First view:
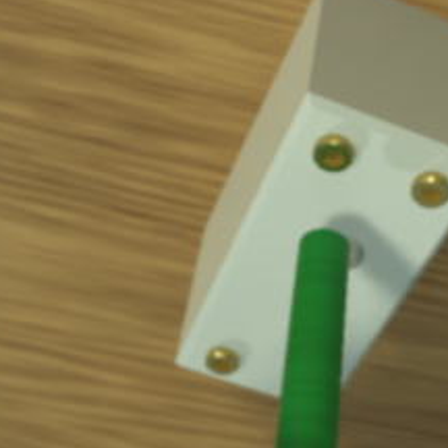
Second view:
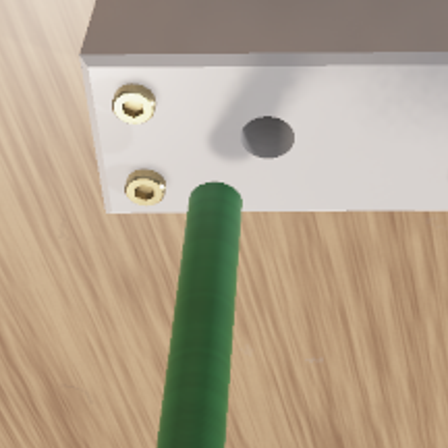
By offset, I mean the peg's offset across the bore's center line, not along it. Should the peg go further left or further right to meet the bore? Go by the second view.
right
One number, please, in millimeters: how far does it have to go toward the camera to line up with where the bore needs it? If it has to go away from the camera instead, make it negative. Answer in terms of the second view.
+4.5 mm
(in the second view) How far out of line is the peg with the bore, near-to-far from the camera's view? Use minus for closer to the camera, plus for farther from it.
+4.5 mm
